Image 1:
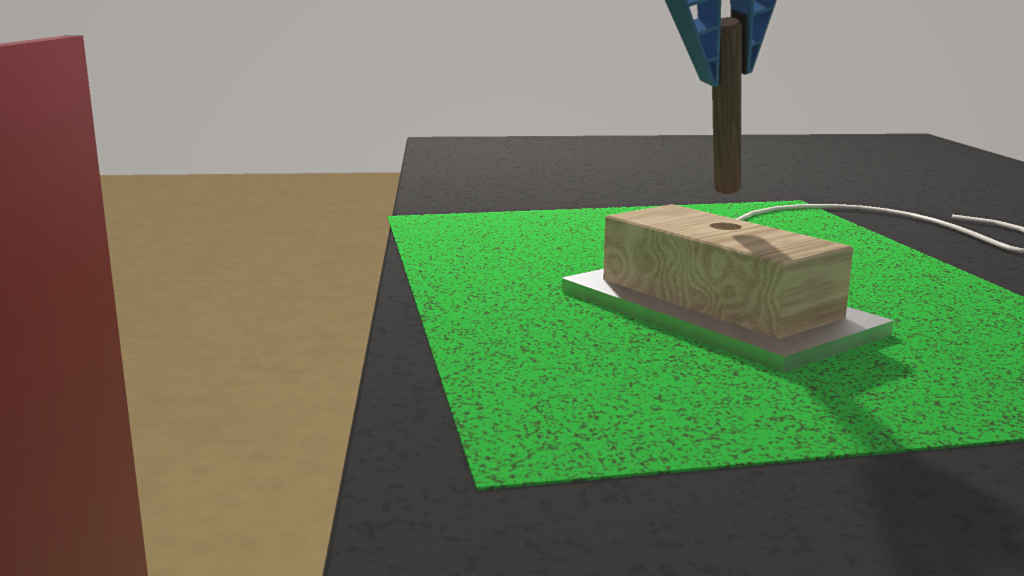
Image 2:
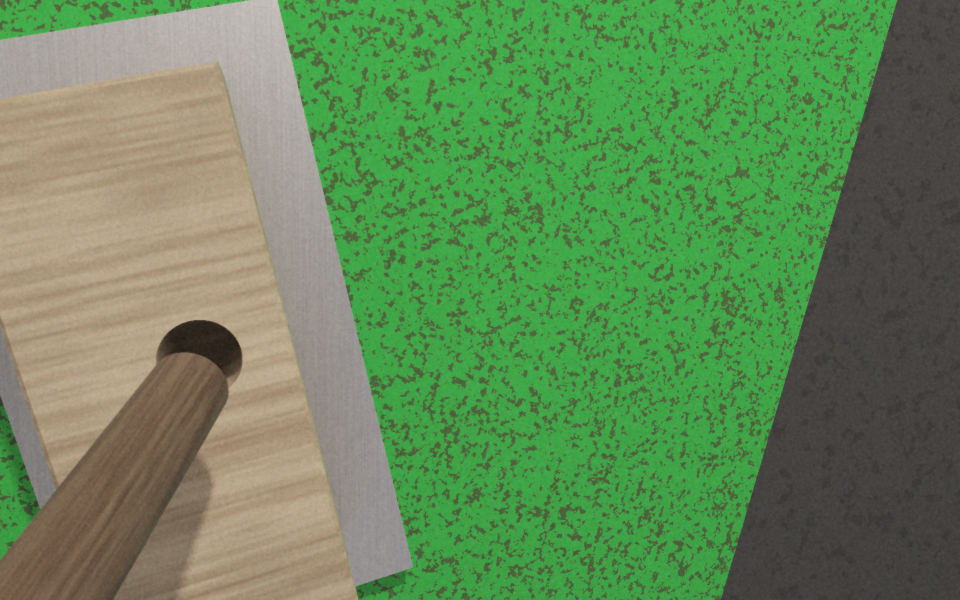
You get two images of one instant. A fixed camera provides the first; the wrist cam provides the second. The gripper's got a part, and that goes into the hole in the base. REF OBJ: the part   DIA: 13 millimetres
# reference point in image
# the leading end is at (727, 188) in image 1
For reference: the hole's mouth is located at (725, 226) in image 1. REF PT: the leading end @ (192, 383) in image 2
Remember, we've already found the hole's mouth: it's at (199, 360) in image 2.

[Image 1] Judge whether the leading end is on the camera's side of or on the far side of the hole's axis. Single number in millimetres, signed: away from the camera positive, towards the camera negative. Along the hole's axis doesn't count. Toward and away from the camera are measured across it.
0
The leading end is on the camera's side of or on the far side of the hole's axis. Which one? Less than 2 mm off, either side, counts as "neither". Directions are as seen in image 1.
neither
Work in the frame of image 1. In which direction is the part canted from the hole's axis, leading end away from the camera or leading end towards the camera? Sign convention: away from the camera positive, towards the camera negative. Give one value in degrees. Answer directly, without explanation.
19.6
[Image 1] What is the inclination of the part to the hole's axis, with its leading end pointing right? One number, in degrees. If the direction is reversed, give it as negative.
3.8
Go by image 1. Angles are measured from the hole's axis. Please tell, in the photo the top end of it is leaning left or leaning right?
left
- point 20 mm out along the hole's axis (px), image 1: (728, 186)
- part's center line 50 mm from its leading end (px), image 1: (726, 94)
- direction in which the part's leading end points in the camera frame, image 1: [0.14, 0.81, 0.57]
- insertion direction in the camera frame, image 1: [0.00, 0.96, 0.29]
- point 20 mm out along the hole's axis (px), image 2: (191, 388)
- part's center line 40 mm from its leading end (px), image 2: (85, 540)
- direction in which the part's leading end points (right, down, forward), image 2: [0.00, -0.39, 0.92]
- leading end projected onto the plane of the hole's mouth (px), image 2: (199, 357)
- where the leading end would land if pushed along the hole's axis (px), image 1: (724, 226)
